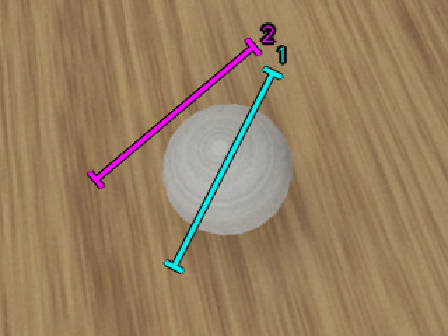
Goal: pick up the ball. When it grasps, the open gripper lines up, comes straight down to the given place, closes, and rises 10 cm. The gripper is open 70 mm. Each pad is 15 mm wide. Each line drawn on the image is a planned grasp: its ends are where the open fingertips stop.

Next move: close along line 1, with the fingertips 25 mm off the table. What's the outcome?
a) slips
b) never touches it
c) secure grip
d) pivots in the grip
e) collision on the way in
c
